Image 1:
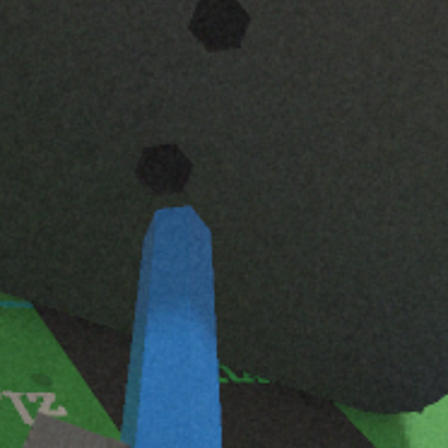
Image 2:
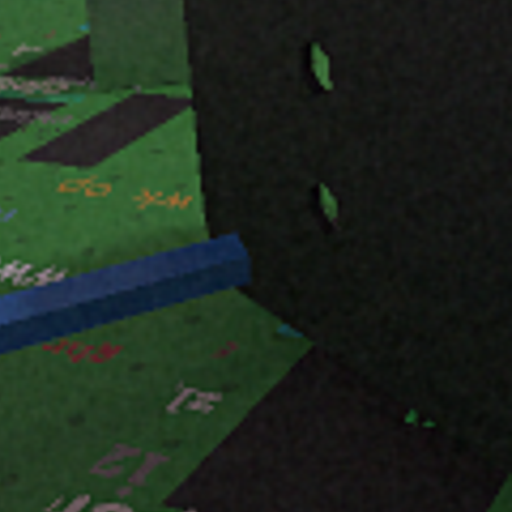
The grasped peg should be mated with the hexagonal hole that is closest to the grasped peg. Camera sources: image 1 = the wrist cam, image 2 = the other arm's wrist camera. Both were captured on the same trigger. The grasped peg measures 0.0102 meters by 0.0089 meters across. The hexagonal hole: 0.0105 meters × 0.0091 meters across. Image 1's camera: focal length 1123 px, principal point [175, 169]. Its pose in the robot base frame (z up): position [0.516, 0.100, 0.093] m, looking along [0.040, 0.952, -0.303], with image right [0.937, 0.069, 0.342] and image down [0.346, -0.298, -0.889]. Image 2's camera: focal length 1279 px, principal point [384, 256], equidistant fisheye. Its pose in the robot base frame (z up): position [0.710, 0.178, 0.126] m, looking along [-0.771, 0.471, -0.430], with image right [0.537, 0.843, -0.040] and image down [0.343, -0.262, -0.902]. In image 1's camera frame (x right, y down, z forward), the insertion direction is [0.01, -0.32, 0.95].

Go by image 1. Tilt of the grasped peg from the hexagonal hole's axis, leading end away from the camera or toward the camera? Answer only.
away
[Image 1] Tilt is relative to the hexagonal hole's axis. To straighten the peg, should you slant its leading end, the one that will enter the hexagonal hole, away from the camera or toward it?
toward
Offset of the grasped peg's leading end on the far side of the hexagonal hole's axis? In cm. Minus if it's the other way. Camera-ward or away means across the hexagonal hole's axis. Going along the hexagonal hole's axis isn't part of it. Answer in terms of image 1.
0.33
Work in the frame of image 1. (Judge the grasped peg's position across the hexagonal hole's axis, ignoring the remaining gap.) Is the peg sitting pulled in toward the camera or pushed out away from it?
Pushed out away from the camera, 3.3 mm.
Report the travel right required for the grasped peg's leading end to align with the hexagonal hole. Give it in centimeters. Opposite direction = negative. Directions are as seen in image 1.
-0.25
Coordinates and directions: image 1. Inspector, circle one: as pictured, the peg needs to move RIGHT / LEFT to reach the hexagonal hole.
Left
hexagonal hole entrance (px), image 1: [163, 170]
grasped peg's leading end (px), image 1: [177, 235]
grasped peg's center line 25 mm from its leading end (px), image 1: [175, 298]
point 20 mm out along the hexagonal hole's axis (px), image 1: [161, 212]
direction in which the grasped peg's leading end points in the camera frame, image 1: [0.01, -0.28, 0.96]
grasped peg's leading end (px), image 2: [236, 259]
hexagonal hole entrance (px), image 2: [323, 209]
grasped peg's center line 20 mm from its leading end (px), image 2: [131, 288]
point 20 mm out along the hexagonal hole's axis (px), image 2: [228, 239]
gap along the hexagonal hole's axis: 2.06 cm
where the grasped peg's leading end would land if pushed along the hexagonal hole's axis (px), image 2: [334, 227]
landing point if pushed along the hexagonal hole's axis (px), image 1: [178, 189]
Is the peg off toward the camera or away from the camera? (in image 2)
toward the camera
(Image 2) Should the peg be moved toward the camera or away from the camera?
away from the camera
